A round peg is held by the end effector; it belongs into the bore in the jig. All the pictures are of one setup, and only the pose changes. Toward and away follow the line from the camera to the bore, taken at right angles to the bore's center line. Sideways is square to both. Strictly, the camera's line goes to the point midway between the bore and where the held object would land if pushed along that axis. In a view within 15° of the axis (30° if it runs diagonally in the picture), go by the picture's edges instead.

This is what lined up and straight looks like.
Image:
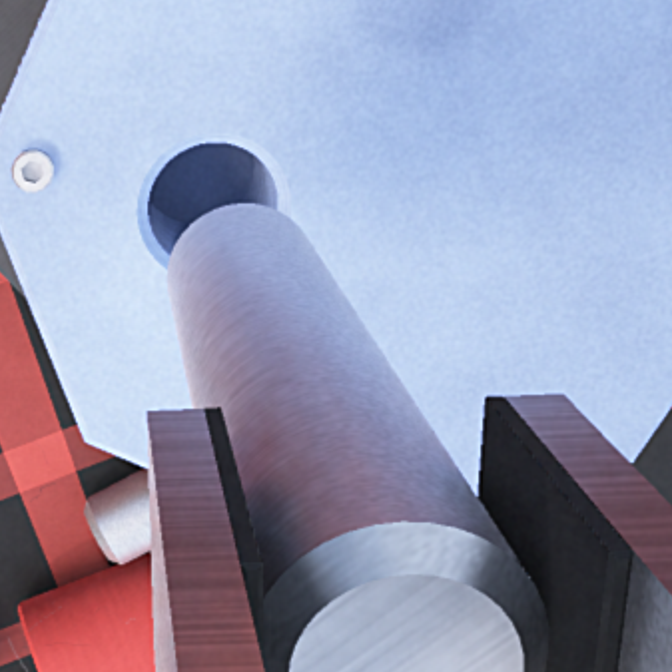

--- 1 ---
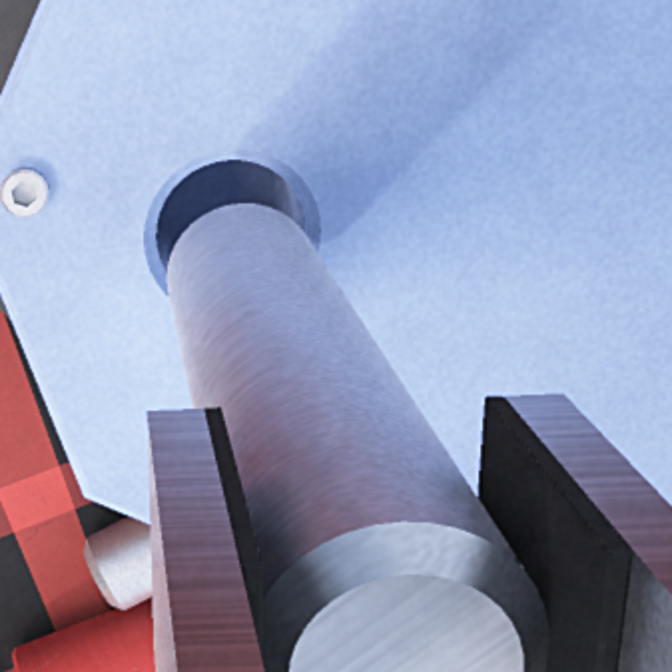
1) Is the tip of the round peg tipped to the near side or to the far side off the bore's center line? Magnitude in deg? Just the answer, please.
0 degrees
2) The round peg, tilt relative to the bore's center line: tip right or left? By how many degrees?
0 degrees
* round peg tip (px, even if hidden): [239, 271]

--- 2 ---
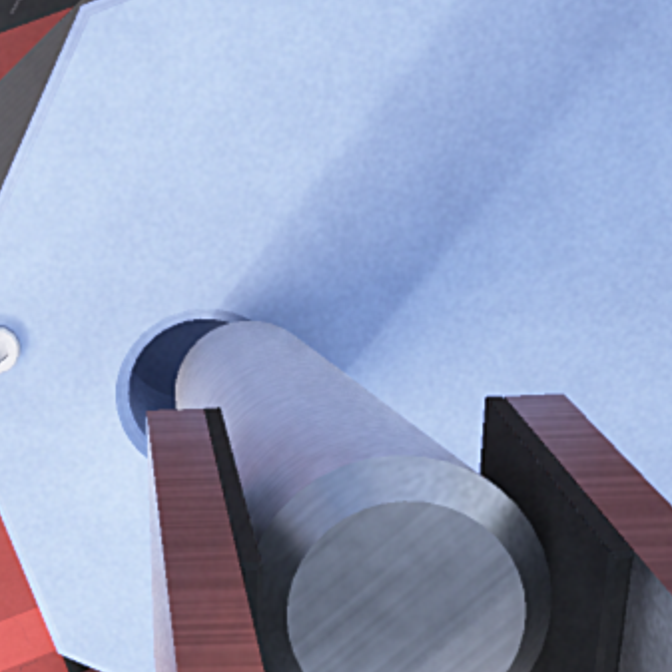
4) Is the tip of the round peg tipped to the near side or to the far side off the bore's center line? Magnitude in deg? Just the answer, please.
far side, 8 degrees
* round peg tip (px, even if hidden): [246, 390]

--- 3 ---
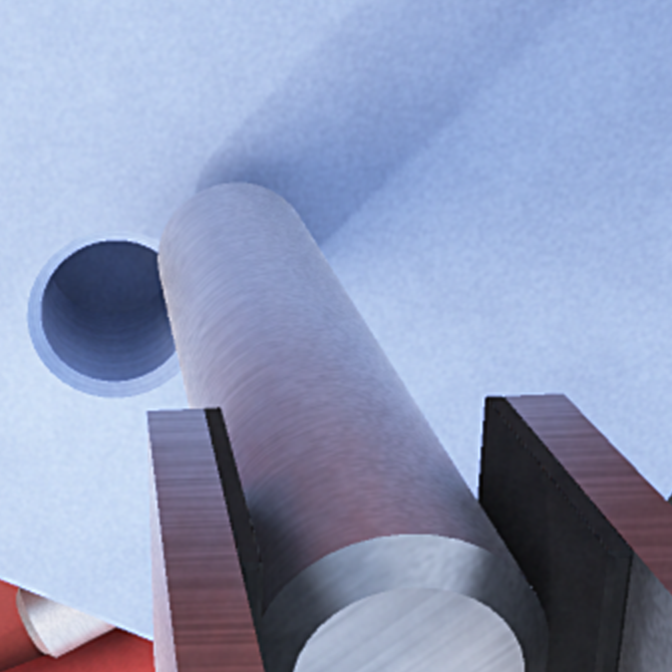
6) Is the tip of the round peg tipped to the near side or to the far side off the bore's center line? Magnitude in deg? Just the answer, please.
near side, 2 degrees
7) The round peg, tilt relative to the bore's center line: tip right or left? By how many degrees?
0 degrees
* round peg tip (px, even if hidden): [230, 250]

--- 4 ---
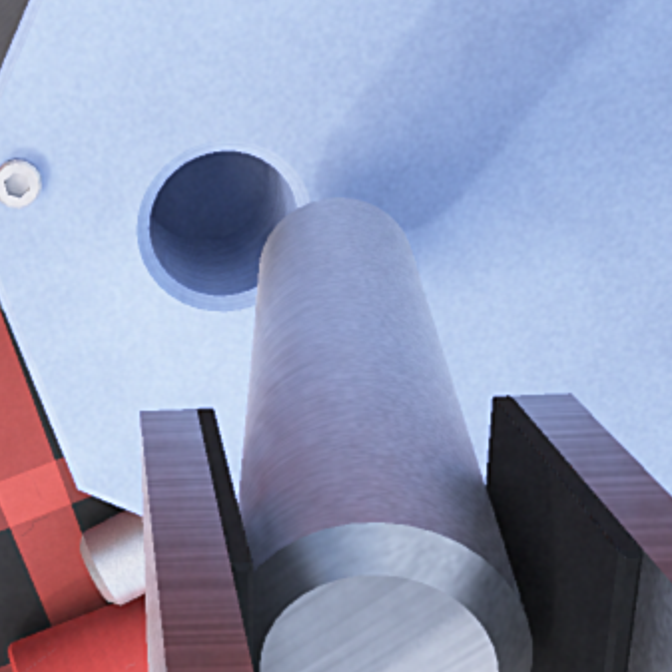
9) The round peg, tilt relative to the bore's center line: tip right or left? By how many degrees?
right, 8 degrees
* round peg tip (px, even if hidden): [334, 266]

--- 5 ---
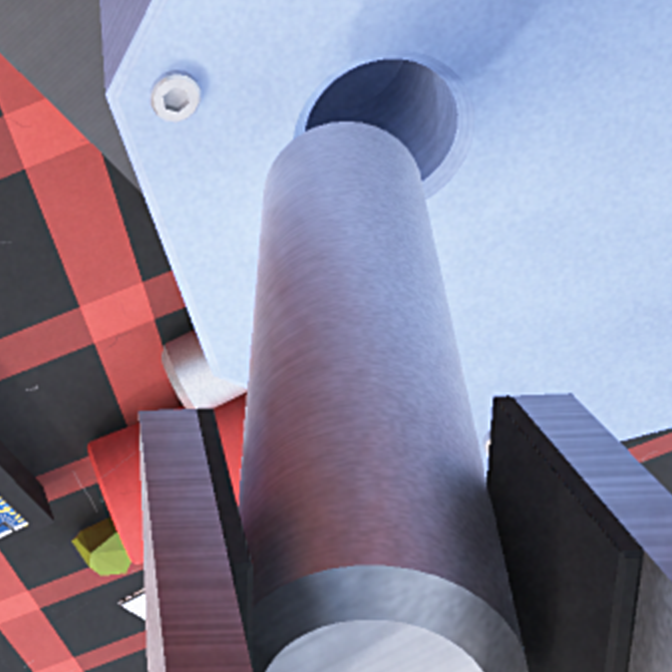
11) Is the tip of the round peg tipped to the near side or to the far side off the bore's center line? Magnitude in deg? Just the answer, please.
far side, 9 degrees
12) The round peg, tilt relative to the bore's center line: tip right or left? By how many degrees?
right, 6 degrees
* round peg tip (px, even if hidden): [340, 189]

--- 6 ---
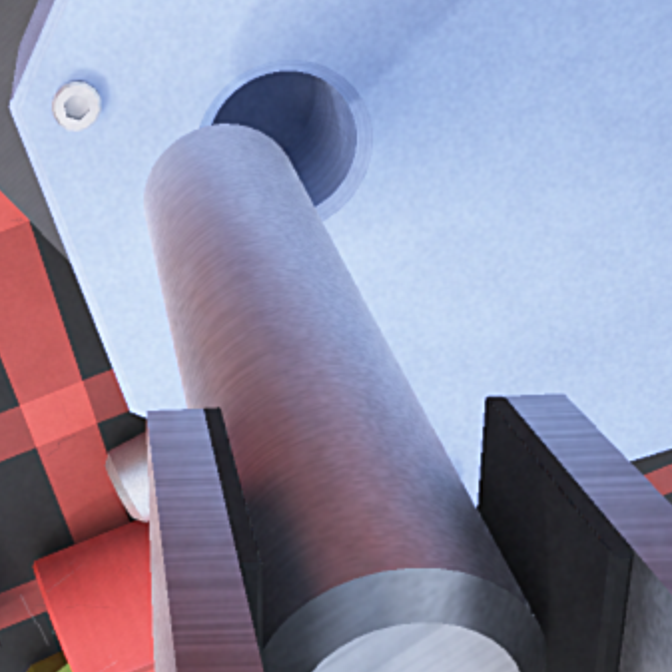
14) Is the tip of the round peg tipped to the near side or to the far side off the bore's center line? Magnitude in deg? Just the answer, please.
near side, 5 degrees
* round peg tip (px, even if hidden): [217, 191]

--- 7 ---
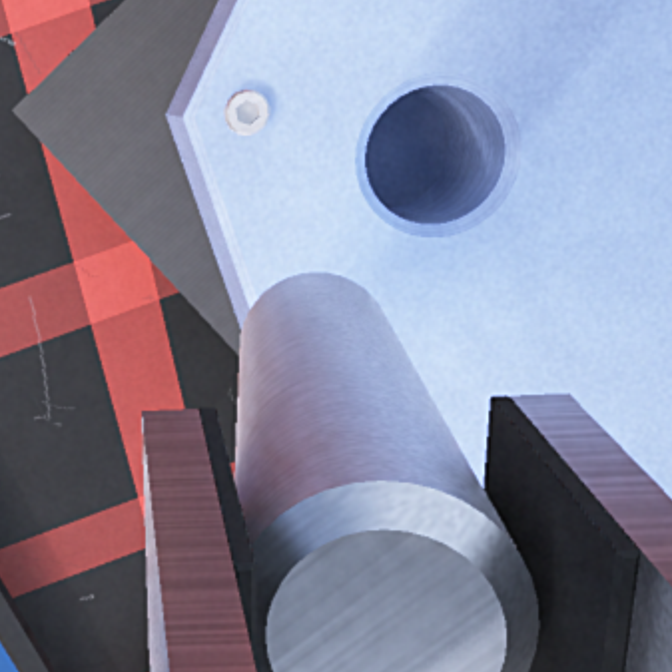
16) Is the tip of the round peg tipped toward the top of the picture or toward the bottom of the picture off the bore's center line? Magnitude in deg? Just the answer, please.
up, 1 degree
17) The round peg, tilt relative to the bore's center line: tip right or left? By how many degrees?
right, 7 degrees
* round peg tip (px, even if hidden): [313, 341]
